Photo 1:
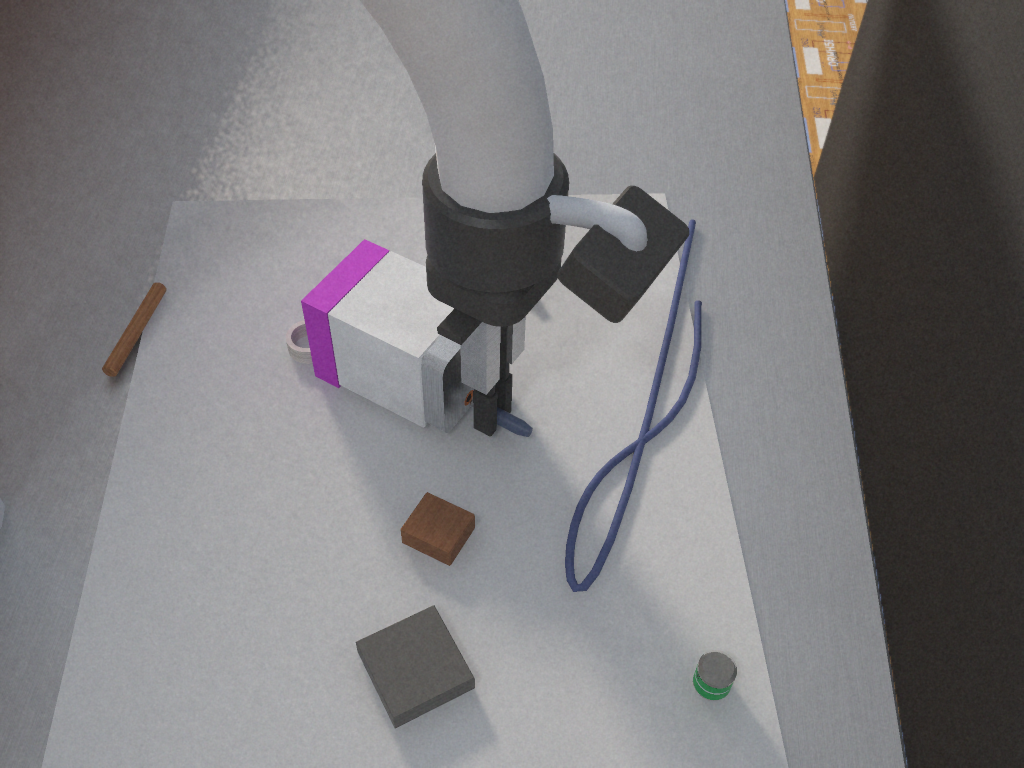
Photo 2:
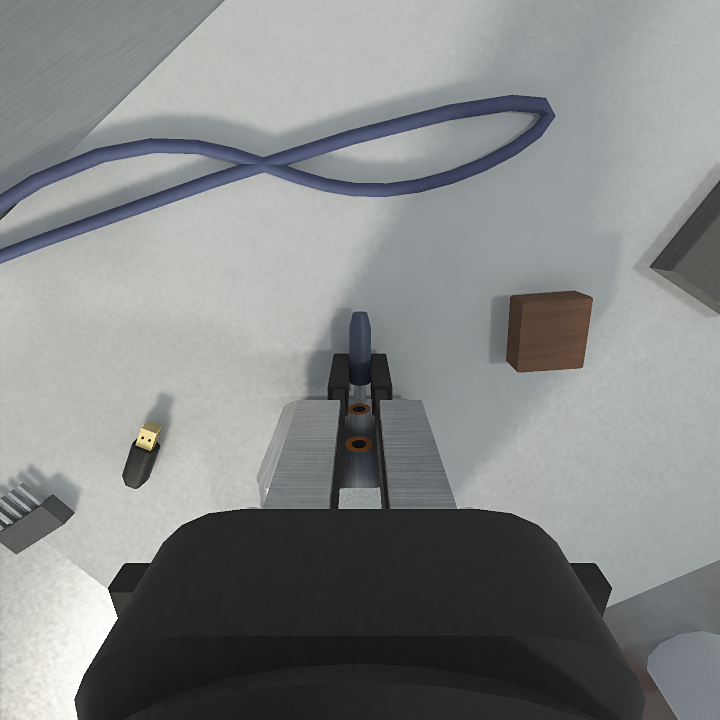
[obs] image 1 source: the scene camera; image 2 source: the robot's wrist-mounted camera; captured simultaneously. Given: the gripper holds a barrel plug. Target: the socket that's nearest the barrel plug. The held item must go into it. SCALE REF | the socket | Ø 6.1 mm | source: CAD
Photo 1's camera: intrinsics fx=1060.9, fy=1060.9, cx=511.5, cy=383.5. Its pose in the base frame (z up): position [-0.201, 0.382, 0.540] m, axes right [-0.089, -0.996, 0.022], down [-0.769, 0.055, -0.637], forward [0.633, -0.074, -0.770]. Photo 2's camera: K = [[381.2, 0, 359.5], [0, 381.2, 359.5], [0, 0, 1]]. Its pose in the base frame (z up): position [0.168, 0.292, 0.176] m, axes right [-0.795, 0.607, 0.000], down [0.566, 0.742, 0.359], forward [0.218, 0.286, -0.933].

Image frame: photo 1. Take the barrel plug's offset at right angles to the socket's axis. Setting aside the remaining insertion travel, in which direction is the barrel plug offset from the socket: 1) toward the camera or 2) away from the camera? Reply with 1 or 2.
2
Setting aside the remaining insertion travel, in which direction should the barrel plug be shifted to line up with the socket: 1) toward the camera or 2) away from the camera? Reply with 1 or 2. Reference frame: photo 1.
1
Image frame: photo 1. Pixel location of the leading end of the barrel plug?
(471, 402)
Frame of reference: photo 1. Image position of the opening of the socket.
(469, 397)
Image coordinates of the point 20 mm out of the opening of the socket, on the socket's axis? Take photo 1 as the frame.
(495, 411)
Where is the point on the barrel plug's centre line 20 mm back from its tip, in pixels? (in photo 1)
(497, 416)
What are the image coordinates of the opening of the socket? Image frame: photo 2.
(359, 409)
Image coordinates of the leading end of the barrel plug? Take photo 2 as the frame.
(359, 402)
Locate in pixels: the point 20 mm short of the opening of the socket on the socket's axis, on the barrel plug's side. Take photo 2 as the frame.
(358, 370)
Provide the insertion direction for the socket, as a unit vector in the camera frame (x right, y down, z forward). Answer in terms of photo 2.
[0.02, 0.93, 0.36]
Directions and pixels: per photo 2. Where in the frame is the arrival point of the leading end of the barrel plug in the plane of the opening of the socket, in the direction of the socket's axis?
(360, 406)
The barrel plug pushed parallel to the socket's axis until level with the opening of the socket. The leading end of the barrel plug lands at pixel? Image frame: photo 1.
(468, 401)
